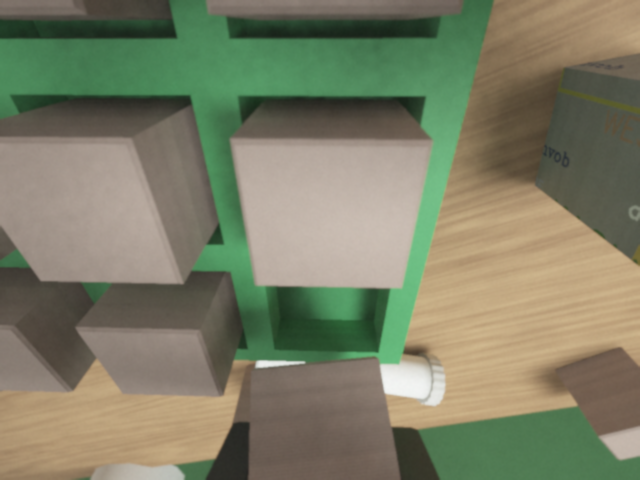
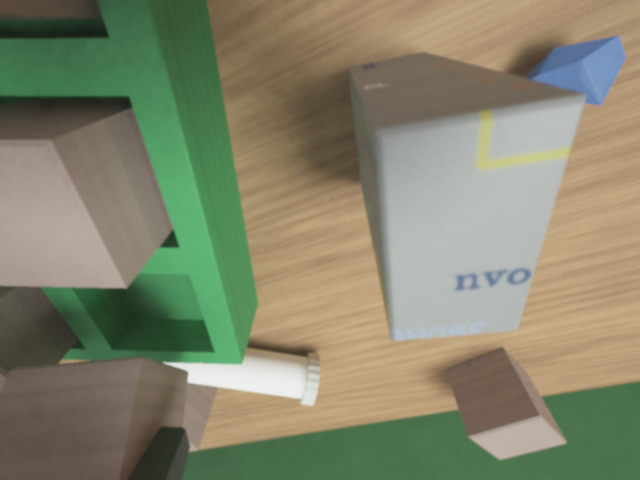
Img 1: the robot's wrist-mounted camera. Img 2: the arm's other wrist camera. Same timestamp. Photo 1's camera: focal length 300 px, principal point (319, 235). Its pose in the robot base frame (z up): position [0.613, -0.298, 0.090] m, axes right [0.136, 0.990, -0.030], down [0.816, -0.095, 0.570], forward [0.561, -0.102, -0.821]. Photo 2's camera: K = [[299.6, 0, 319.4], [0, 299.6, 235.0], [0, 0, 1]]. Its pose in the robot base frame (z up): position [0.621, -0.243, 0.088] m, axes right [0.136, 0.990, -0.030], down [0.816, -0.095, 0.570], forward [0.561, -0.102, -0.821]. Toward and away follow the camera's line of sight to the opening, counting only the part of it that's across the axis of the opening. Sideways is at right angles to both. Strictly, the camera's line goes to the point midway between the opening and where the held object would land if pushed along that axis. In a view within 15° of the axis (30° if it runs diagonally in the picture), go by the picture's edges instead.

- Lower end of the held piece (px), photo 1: (315, 368)
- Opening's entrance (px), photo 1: (327, 316)
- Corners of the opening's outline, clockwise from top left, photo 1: (263, 271), (393, 274), (378, 352), (274, 350)
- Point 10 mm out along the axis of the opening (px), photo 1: (326, 345)
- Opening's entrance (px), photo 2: (146, 316)
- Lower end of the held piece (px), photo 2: (114, 368)
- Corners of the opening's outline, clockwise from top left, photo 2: (61, 271), (188, 274), (215, 352), (112, 350)
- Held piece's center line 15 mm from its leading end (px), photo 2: (99, 434)
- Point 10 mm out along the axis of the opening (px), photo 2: (128, 345)
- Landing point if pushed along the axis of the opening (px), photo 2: (141, 325)
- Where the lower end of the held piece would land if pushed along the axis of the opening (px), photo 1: (317, 325)

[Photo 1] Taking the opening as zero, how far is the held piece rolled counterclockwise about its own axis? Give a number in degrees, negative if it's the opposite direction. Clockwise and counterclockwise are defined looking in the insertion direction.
0.0

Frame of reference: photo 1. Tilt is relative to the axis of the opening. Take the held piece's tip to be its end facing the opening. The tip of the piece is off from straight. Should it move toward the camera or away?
away

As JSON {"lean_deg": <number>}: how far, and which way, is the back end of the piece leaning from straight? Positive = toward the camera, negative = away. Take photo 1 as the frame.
{"lean_deg": -24.9}

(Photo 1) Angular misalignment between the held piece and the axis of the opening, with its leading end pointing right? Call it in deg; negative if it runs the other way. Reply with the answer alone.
-7.1

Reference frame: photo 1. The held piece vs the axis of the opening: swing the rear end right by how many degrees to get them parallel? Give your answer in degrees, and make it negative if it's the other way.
-7.1

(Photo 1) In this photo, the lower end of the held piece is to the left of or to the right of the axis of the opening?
Left

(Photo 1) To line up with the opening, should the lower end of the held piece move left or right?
Right

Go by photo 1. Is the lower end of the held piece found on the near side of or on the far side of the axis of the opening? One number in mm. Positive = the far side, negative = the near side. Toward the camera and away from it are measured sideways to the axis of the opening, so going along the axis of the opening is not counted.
4.5

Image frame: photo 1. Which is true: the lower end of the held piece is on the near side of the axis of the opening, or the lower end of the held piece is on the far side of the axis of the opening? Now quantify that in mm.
4.5 mm to the far side

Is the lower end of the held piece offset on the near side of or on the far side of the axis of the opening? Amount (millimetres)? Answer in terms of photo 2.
5.3 mm to the far side
